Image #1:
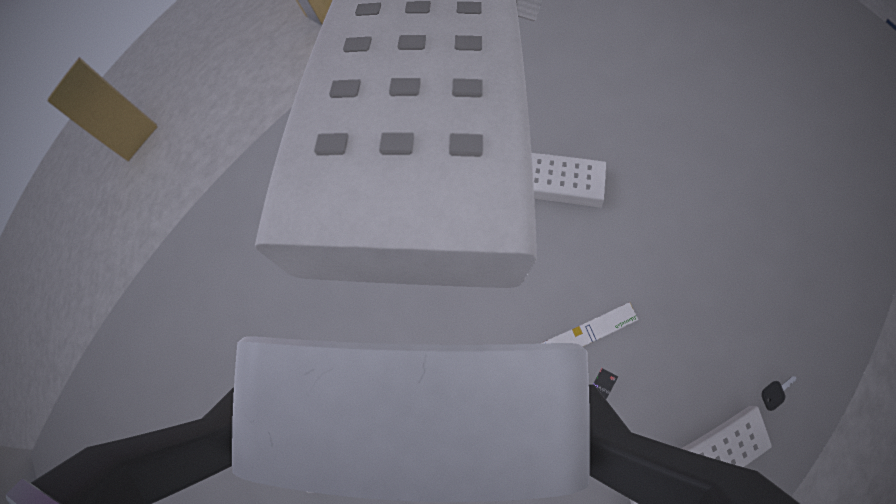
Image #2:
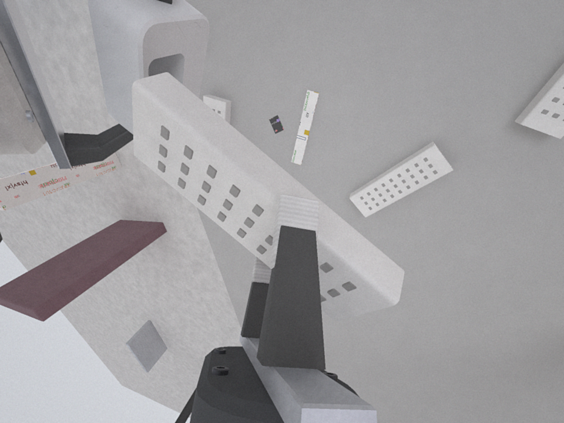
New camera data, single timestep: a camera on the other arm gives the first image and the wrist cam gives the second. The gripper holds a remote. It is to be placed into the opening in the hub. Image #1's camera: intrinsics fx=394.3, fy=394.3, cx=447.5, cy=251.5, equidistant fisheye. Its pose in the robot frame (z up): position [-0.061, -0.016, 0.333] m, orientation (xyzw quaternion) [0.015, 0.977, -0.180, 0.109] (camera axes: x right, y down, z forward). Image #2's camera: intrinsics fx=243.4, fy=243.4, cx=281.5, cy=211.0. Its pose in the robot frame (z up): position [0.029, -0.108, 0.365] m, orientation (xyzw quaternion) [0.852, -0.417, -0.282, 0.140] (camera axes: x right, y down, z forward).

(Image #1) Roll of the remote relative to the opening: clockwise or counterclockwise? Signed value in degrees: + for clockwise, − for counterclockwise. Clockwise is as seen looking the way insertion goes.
1
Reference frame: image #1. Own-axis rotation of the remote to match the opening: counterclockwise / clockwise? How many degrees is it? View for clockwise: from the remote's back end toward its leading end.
Counterclockwise, 1 degree
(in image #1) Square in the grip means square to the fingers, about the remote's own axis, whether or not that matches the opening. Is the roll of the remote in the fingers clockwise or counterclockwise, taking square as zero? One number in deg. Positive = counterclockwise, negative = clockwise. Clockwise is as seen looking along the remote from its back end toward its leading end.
-17
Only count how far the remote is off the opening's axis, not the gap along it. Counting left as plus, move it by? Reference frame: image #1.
-6.4 mm
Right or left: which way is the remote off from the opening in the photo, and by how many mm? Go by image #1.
Left, 6.4 mm
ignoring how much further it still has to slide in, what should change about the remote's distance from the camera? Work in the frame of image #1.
make it farther
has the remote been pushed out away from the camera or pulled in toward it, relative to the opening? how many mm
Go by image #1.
pulled in toward the camera, 19.6 mm
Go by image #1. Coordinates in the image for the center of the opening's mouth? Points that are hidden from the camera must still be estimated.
(428, 351)
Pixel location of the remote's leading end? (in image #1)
(394, 268)
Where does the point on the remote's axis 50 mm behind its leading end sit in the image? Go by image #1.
(419, 48)
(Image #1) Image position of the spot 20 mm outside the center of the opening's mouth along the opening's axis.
(430, 256)
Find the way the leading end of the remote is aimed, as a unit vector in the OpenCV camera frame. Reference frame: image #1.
[-0.04, 0.94, -0.34]
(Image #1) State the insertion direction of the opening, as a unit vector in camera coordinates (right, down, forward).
[0.00, 0.94, -0.34]
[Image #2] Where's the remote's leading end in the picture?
(150, 118)
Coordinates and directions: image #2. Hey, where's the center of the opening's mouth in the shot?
(166, 99)
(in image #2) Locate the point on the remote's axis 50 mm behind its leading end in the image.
(235, 188)
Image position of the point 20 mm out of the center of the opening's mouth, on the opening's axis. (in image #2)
(196, 122)
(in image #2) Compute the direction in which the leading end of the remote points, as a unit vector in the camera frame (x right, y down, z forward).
[-0.77, -0.64, -0.02]
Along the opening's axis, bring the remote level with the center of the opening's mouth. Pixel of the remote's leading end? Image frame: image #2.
(131, 103)
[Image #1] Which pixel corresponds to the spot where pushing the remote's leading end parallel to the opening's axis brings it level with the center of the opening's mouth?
(391, 339)
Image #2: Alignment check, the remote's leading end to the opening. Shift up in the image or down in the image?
Up
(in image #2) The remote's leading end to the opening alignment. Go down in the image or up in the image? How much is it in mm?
Up, 11.9 mm
